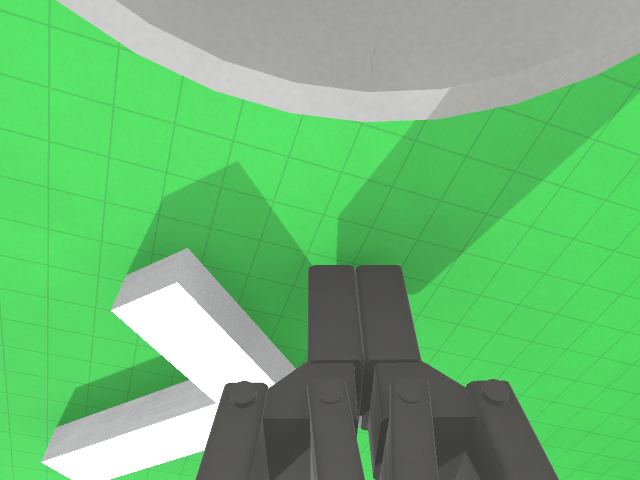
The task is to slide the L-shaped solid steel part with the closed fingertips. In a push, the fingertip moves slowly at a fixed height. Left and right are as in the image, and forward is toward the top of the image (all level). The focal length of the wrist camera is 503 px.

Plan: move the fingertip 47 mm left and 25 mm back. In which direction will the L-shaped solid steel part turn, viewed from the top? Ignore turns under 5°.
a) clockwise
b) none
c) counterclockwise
c

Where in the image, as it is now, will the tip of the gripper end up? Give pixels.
(179, 368)

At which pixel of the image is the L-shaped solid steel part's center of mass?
(182, 396)

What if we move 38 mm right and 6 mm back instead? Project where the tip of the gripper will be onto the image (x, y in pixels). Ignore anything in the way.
(500, 318)

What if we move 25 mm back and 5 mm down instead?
(348, 351)

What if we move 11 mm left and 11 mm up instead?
(309, 338)

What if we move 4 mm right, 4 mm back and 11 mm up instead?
(371, 350)

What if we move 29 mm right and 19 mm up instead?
(492, 365)

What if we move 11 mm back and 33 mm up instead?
(360, 452)
